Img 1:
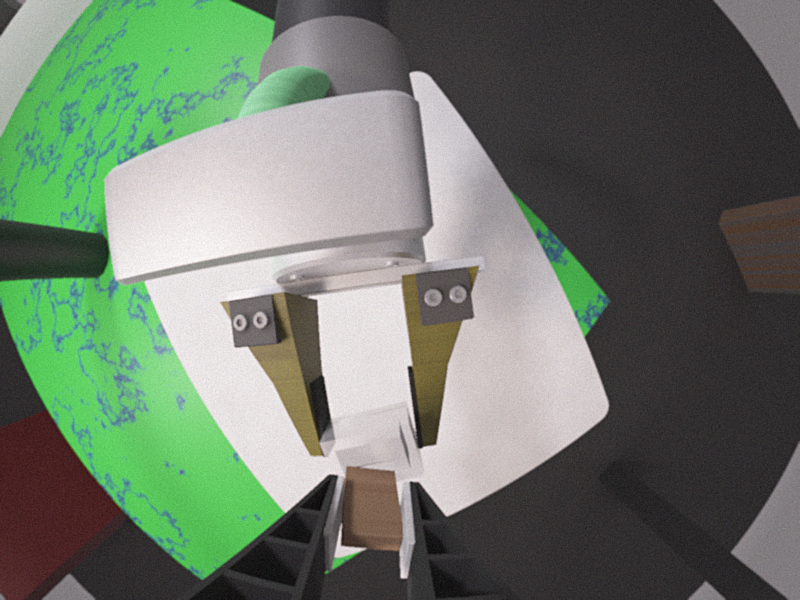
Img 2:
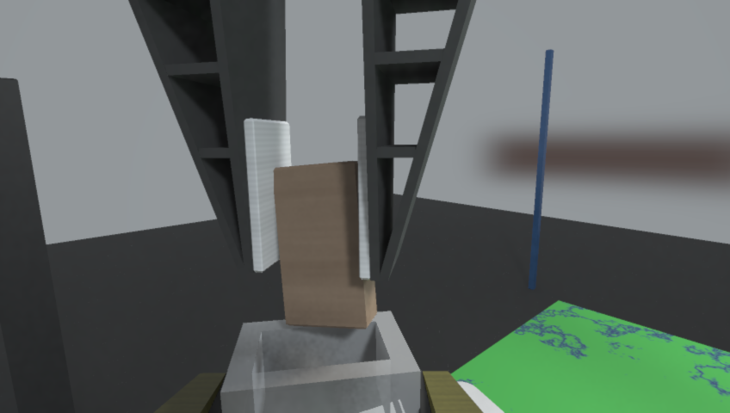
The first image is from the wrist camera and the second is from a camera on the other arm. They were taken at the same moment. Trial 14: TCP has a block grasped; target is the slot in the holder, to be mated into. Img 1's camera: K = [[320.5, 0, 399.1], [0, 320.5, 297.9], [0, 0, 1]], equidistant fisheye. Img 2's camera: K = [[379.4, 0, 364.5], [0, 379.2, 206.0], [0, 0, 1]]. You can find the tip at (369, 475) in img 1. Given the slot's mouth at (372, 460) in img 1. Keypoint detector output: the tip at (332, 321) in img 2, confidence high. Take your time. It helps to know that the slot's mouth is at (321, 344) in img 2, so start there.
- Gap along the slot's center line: 2.4 mm

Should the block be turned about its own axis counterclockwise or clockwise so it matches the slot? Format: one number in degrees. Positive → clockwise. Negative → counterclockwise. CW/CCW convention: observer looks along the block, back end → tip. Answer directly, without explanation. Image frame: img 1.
-25

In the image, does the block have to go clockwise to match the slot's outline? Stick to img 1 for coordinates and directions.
No.
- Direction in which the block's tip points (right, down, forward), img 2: [0.07, 0.99, 0.08]

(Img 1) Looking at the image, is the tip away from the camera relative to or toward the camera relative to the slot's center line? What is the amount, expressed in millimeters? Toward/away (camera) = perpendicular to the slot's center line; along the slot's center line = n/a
Away, 5.1 mm
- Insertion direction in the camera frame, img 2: [0.01, 0.98, 0.18]
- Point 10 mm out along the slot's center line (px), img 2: (319, 296)
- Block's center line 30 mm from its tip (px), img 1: (371, 535)

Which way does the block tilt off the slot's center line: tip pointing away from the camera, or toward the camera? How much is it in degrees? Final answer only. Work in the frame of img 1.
Toward, 5°
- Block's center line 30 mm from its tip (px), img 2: (320, 178)
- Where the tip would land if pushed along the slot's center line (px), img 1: (369, 471)
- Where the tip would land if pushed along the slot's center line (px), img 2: (332, 332)
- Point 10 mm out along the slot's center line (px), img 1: (371, 475)

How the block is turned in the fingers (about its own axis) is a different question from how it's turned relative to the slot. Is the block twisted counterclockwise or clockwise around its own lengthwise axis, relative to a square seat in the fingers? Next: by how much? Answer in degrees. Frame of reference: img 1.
Clockwise, 5°

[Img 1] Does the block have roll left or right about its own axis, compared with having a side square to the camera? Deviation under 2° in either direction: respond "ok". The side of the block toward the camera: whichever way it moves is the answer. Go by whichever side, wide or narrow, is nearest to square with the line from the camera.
Right

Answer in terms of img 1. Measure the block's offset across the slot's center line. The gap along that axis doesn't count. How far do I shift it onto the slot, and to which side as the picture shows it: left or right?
0.7 mm to the right

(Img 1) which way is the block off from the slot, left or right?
left
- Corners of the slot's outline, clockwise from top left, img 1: (334, 450), (399, 436), (410, 469), (347, 482)
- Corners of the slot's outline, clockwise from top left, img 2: (261, 331), (375, 321), (390, 359), (251, 373)

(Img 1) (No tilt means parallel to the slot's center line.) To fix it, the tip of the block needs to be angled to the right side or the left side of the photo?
It needs to be angled to the right side.

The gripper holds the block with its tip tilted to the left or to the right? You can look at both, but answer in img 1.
The tip is tilted to the left.

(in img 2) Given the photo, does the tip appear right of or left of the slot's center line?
Right

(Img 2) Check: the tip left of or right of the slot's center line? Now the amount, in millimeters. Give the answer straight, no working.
Right, 2.4 mm
